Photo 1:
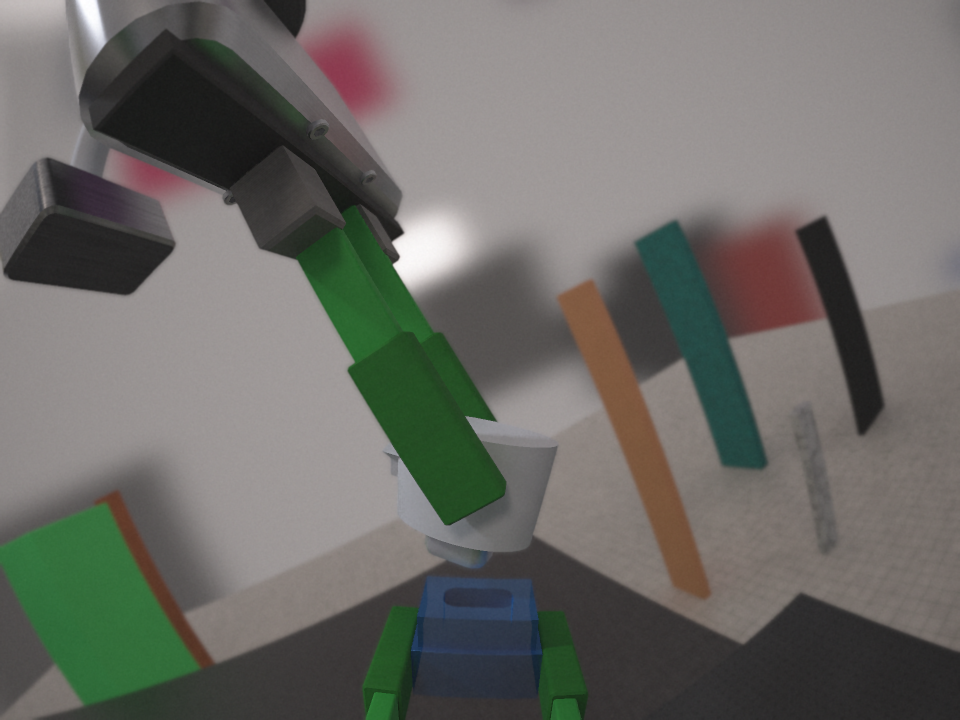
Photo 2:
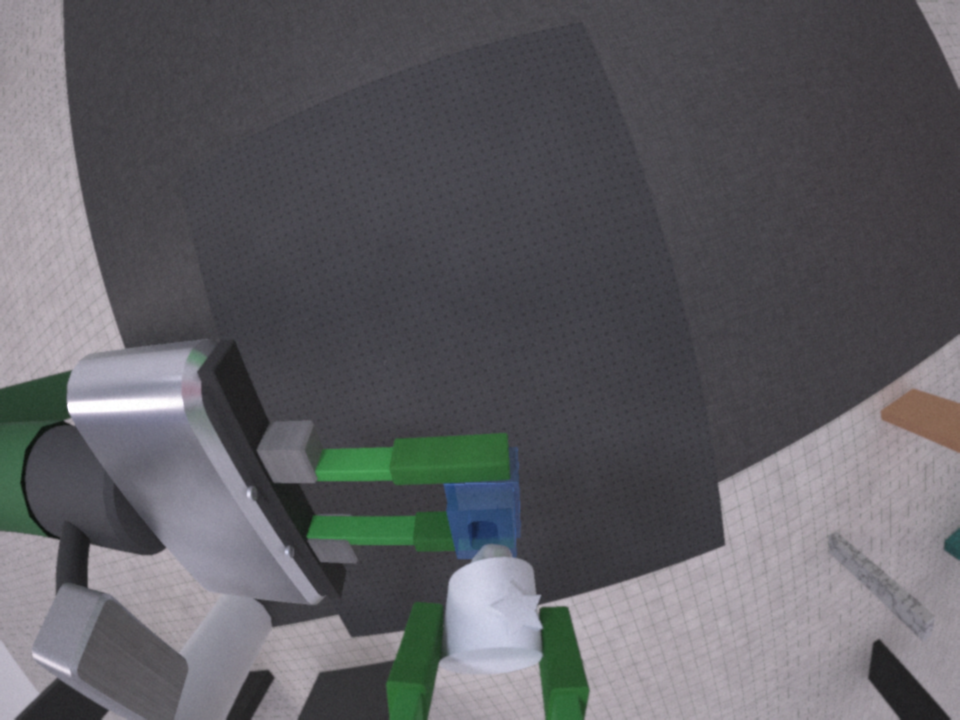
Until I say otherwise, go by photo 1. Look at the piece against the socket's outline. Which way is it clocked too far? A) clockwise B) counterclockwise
A

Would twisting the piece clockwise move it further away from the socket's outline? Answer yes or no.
Yes

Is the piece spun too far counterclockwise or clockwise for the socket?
Clockwise

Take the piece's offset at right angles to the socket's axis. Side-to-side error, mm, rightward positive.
-5 mm

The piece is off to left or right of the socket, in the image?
Left

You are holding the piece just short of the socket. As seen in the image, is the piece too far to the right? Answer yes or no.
No

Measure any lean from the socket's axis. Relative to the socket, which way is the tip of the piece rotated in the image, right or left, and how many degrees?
Left, 7 degrees

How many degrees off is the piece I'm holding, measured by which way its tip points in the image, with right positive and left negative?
-7°

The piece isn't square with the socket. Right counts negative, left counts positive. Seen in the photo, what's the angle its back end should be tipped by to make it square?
7°

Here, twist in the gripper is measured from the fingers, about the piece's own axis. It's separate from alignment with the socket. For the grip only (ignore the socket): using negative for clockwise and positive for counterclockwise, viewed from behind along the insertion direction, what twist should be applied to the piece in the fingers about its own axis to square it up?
20°

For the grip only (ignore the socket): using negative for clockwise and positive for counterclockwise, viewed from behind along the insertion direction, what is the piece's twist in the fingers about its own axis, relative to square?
-20°

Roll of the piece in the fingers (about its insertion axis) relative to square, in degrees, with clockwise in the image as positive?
20°

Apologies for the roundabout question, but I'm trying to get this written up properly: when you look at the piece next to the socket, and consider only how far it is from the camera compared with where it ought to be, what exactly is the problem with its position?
It's too far from the camera

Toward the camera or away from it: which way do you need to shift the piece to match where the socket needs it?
Toward

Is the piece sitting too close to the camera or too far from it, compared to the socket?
Too far
